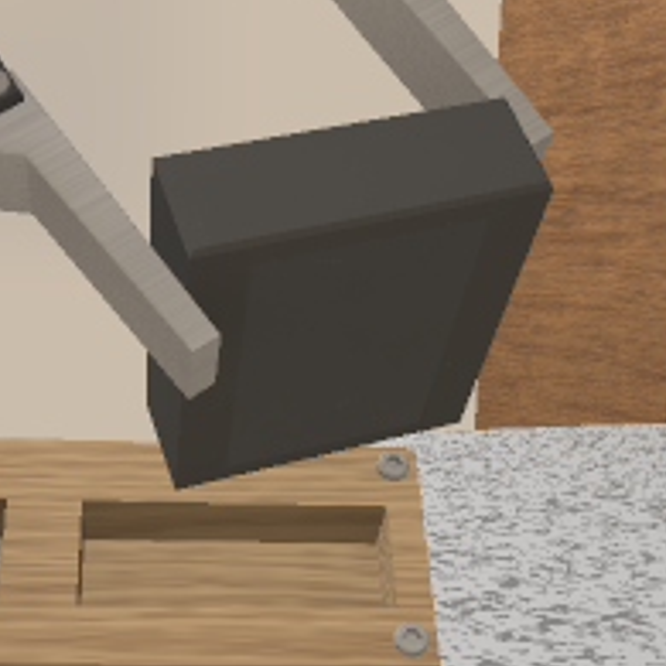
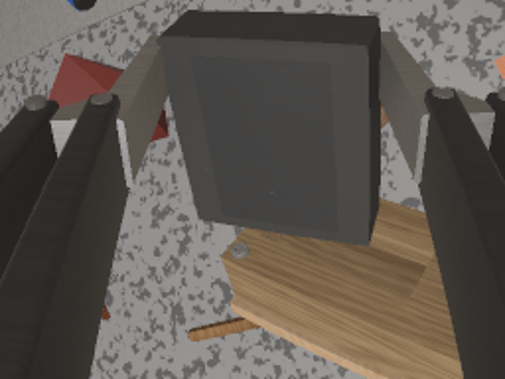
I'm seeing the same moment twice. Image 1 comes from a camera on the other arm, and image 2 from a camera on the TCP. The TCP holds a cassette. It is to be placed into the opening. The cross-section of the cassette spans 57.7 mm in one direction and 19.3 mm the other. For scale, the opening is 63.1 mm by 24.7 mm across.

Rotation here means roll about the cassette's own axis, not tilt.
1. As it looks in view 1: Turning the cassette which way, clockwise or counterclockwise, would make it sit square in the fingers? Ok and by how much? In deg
19° counterclockwise

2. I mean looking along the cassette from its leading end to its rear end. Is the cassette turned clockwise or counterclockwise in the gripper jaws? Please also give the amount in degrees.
19° counterclockwise

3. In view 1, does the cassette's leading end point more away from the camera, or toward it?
Away

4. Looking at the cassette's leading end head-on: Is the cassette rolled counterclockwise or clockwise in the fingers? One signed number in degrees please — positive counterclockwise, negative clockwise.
19

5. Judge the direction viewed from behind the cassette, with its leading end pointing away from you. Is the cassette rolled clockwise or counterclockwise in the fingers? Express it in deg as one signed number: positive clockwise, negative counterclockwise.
19
